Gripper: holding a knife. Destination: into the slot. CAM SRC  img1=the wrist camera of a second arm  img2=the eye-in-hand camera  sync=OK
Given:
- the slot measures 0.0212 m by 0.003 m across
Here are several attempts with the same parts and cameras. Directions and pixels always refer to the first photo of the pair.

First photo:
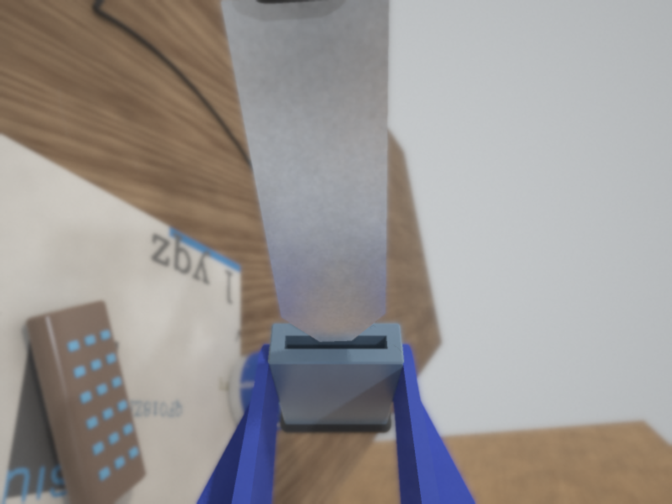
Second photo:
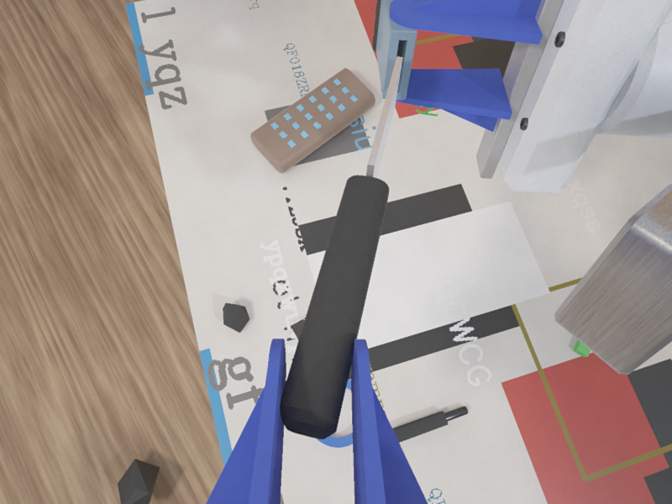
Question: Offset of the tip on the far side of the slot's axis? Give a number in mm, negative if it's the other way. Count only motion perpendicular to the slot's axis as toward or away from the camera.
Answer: 0

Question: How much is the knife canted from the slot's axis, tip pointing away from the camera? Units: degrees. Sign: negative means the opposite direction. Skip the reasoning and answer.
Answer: -14

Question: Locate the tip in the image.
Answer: [335, 339]

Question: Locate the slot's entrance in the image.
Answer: [335, 342]

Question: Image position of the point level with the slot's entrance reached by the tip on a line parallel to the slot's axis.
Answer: [335, 342]

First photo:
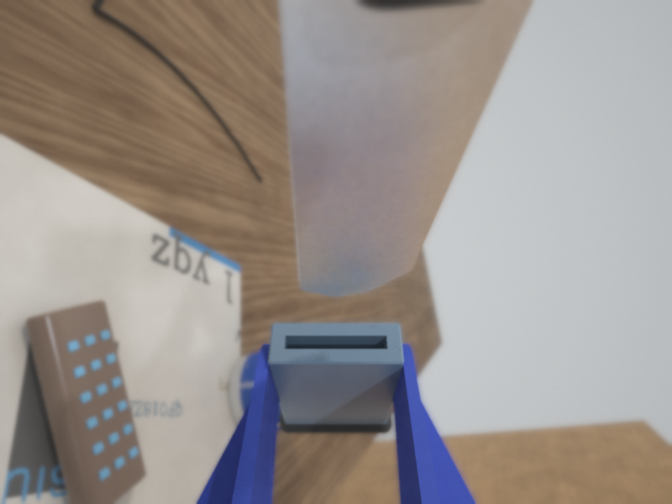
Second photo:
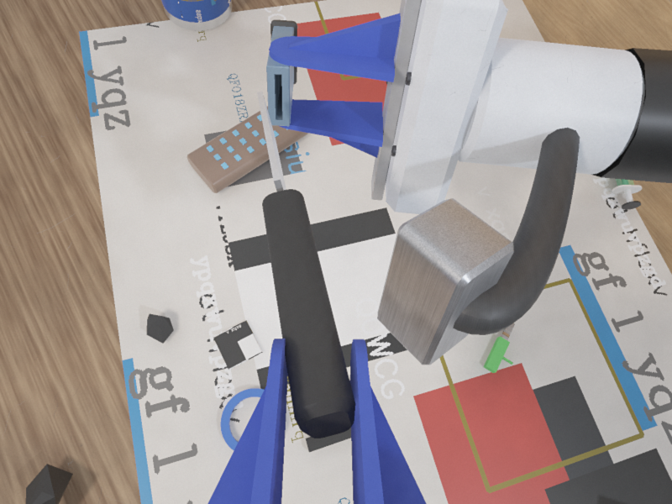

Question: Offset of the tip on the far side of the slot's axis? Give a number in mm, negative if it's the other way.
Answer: 5

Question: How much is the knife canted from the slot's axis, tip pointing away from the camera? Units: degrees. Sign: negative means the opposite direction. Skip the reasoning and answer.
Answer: 11

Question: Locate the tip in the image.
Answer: [352, 291]

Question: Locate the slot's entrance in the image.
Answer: [335, 342]

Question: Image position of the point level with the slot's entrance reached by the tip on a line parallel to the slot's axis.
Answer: [350, 321]

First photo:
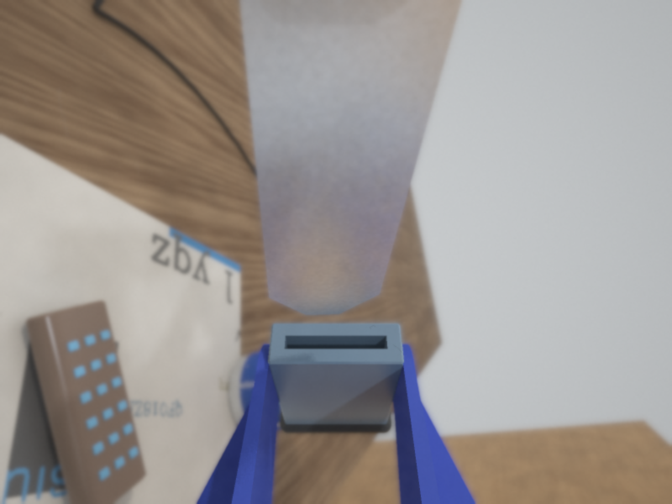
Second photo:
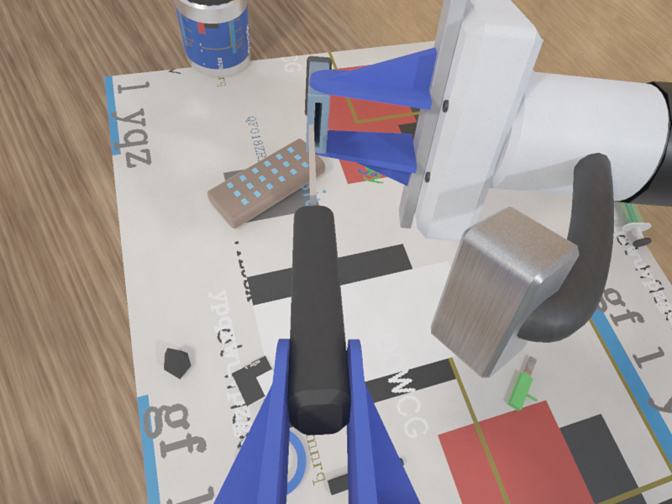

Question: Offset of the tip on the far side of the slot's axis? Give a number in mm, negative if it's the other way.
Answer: 2

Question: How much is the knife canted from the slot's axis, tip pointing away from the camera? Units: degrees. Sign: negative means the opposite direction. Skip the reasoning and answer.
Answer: 2

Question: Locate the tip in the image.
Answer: [322, 312]

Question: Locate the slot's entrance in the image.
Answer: [335, 342]

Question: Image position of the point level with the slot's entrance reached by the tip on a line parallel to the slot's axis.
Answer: [323, 332]

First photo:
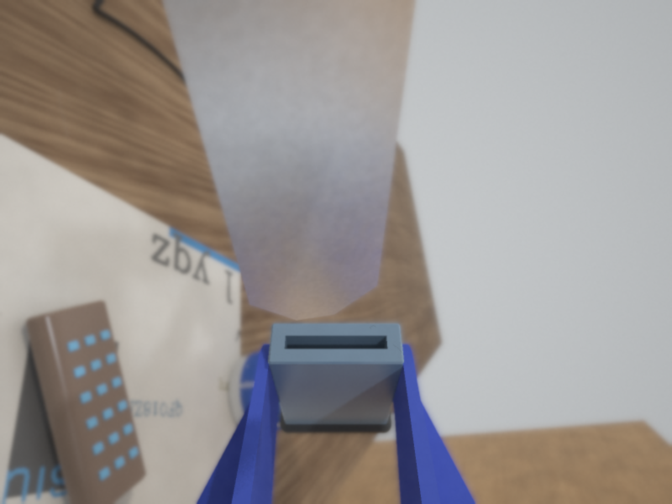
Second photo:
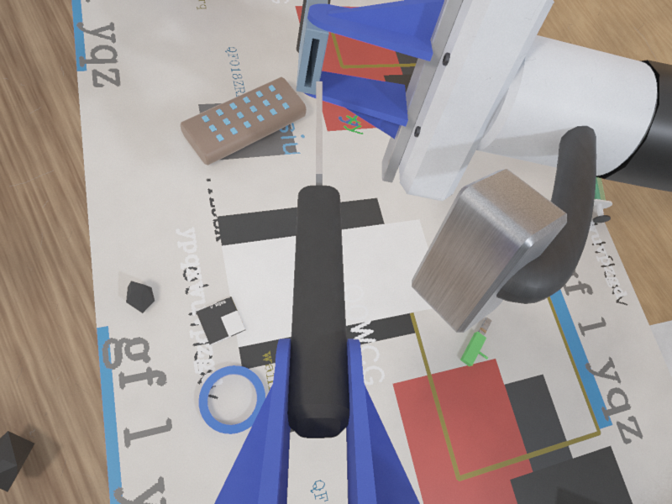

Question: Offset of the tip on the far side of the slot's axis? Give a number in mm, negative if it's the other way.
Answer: -4

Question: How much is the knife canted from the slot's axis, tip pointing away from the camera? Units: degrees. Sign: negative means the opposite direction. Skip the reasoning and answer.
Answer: 0

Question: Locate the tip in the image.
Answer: [315, 315]

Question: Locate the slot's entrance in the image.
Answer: [335, 342]

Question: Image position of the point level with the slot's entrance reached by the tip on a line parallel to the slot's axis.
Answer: [318, 359]

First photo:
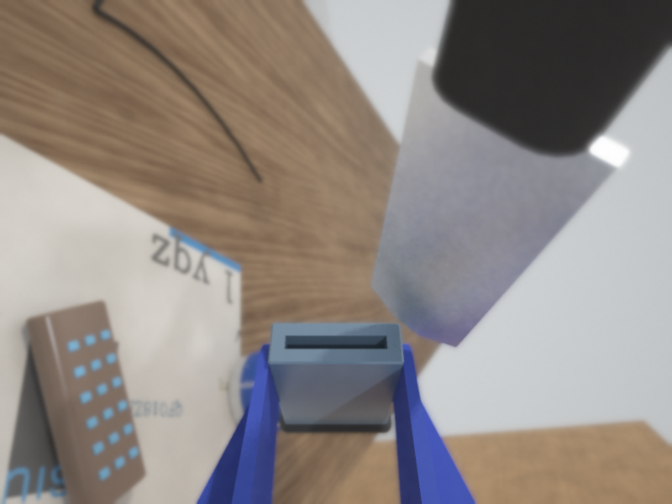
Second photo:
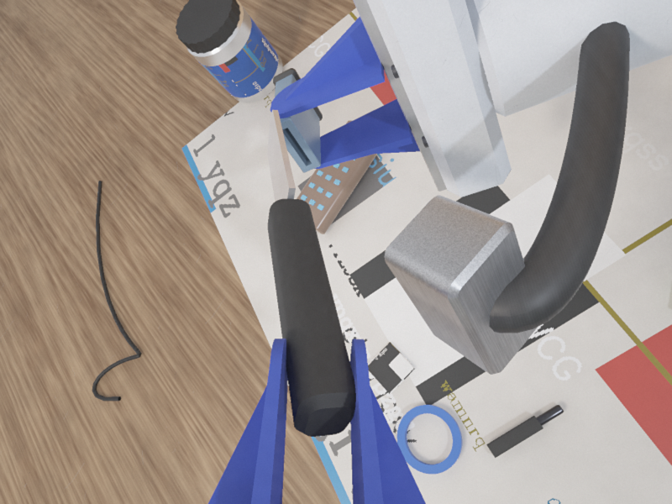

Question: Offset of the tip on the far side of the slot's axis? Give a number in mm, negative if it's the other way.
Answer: 6

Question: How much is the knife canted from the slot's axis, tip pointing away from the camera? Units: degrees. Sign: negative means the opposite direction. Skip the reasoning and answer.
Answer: 10

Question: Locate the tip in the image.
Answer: [408, 325]

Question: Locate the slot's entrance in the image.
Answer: [335, 342]

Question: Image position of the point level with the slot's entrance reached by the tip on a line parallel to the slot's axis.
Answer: [408, 326]

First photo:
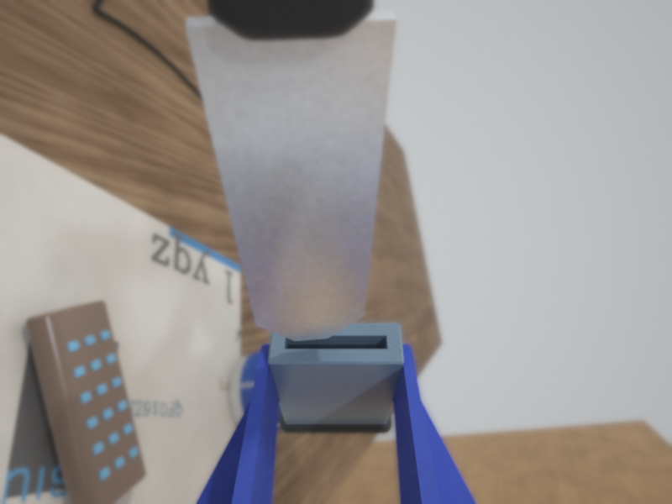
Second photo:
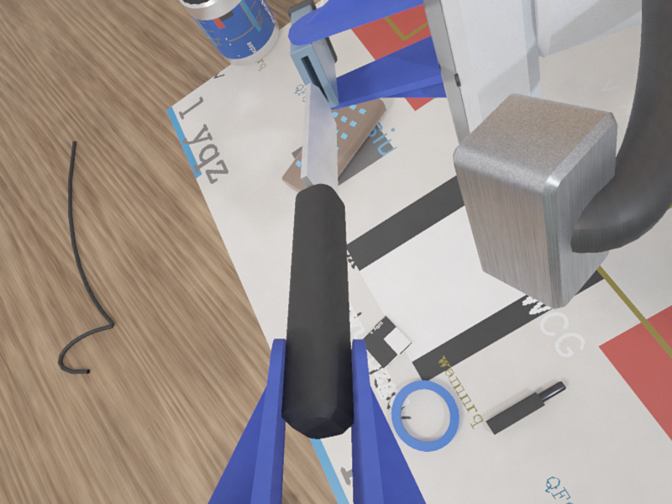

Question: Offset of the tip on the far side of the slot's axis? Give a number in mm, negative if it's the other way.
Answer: 0

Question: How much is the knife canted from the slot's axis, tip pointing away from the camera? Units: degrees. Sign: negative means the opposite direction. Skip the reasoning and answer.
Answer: -2

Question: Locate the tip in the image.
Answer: [311, 337]

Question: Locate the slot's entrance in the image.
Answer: [335, 342]

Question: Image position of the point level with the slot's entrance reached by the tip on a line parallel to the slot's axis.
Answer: [311, 344]
